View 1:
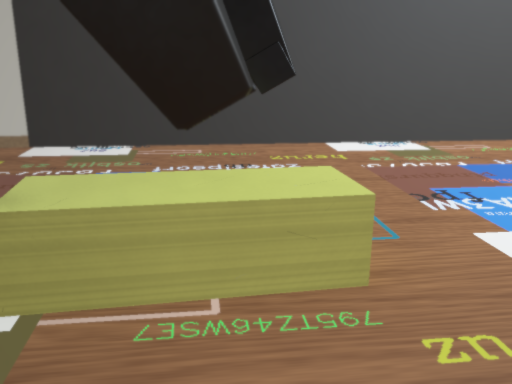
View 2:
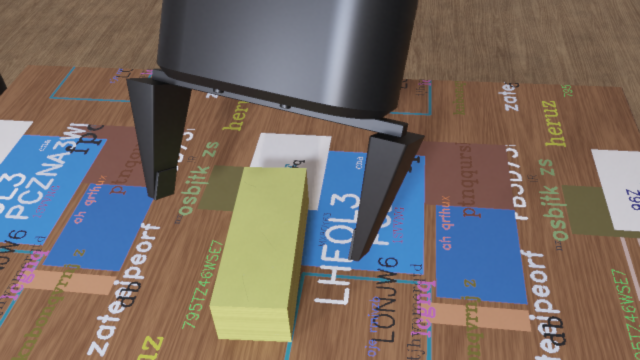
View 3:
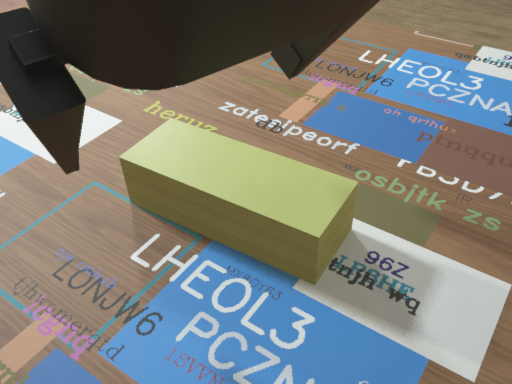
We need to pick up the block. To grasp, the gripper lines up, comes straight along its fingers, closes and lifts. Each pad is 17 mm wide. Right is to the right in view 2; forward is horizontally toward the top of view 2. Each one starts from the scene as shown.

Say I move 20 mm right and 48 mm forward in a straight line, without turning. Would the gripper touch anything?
No.

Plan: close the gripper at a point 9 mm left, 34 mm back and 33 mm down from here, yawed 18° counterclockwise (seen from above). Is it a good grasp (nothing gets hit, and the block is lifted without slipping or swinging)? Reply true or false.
true

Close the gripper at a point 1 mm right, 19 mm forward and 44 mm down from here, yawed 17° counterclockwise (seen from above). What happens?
It's held firmly, and lifts cleanly.

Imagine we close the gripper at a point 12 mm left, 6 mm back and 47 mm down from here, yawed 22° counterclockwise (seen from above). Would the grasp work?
Yes.

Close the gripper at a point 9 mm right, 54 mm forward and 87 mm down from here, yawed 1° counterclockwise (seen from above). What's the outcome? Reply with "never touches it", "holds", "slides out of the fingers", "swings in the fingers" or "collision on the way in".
collision on the way in

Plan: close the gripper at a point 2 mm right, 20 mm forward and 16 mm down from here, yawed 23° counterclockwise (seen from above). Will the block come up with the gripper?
No

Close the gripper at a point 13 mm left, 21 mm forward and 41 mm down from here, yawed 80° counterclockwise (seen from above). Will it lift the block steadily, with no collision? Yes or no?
No

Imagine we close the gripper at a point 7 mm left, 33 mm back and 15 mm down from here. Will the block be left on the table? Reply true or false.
true

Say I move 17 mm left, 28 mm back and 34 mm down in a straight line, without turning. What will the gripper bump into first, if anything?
Nothing

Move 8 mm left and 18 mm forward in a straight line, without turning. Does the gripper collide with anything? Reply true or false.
false
